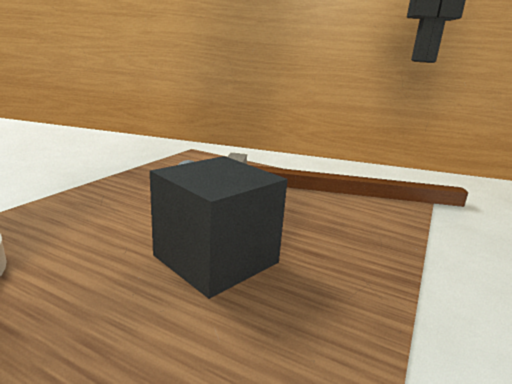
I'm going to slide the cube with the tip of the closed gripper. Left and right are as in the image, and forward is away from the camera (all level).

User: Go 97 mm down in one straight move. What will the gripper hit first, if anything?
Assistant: Nothing
